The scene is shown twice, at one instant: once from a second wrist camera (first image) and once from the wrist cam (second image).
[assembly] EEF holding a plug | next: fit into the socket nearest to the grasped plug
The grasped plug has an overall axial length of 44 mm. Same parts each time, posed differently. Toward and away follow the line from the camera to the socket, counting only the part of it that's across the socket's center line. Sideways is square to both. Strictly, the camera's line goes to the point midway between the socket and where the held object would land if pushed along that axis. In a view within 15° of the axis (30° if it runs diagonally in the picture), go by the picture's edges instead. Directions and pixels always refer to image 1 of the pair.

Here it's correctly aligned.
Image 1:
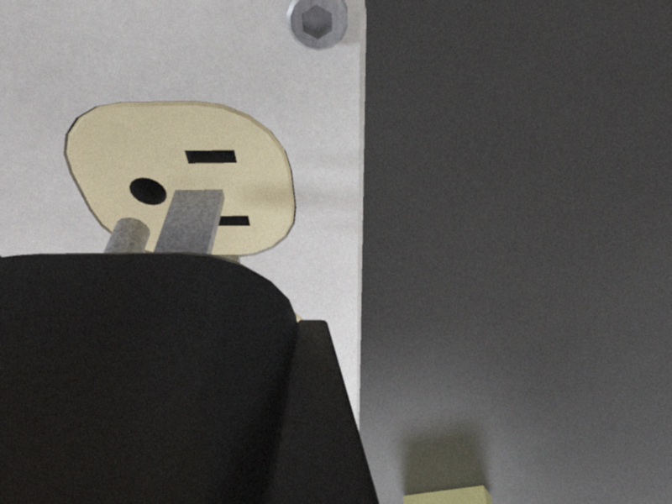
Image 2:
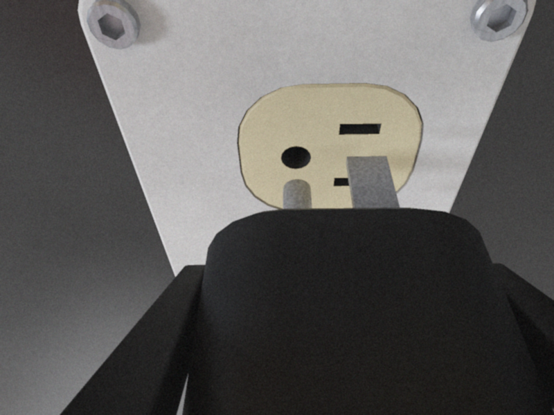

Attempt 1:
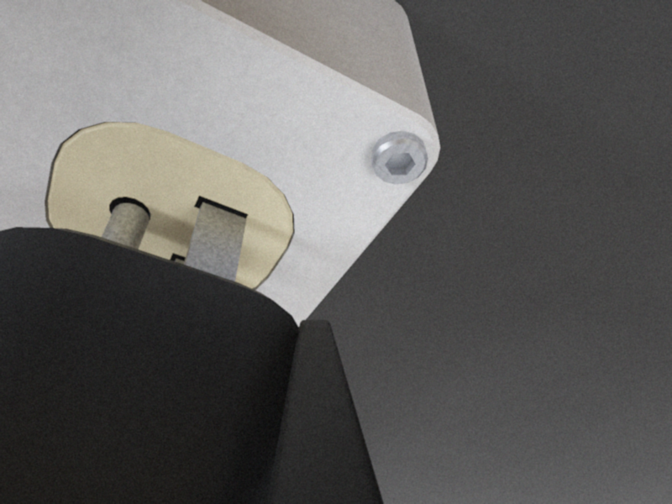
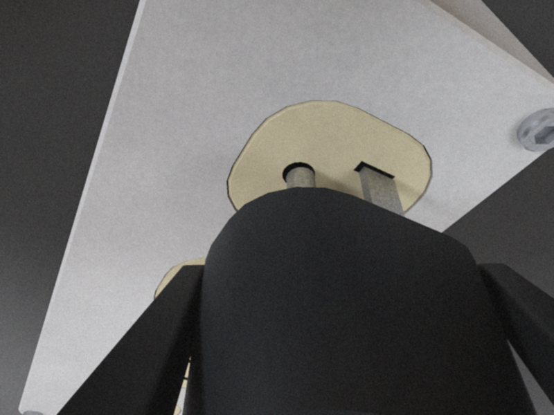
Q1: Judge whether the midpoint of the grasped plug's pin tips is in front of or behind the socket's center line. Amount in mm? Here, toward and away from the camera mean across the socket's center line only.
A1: 0.0 mm

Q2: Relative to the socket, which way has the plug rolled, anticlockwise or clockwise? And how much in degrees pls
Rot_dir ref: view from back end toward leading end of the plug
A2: 0°
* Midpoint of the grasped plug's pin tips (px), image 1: (174, 228)
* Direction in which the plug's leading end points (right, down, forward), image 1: [0.00, -0.72, 0.69]

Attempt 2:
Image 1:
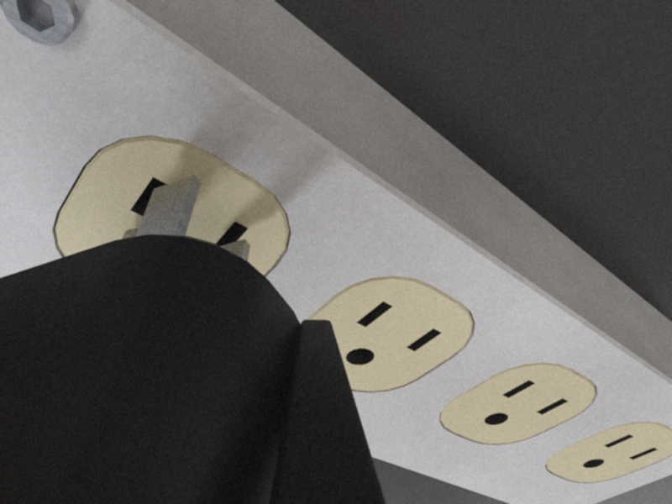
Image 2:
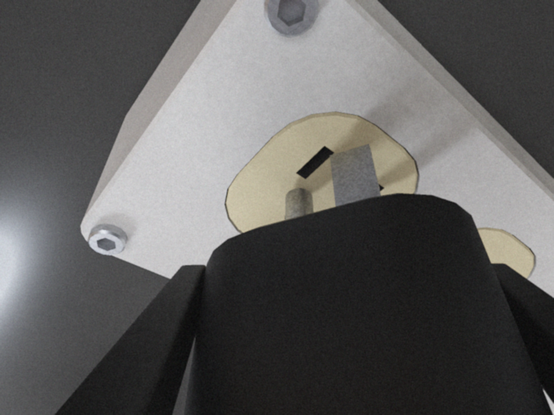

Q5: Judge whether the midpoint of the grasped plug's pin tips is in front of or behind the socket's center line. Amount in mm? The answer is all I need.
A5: 4.1 mm in front

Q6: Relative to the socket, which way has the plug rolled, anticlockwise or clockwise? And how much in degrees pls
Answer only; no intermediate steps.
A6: 28° clockwise
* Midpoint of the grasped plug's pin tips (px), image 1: (174, 226)
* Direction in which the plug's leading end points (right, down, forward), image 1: [0.01, -0.74, 0.68]

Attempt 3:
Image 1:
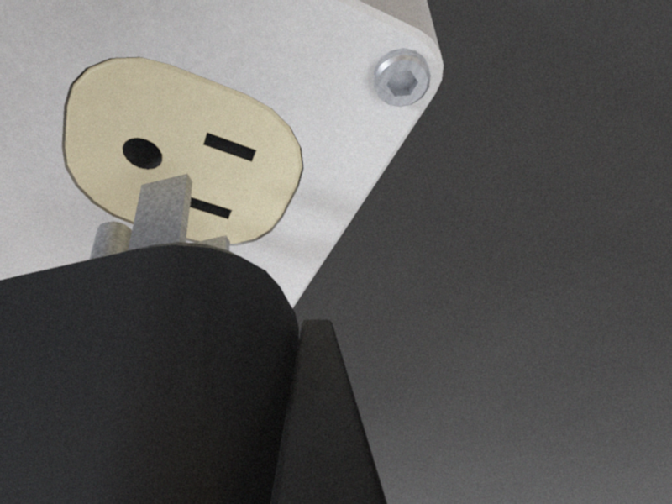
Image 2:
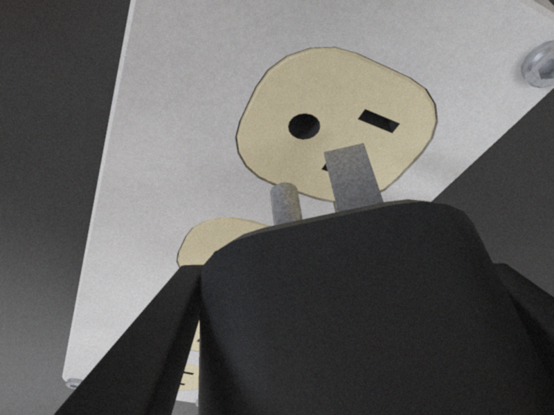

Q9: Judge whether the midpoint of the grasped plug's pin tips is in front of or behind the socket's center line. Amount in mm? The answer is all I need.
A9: 4.3 mm behind

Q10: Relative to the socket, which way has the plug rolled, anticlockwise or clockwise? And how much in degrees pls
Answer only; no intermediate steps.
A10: 37° anticlockwise
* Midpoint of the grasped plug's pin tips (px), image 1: (154, 221)
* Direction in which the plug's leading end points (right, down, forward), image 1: [-0.10, -0.78, 0.62]
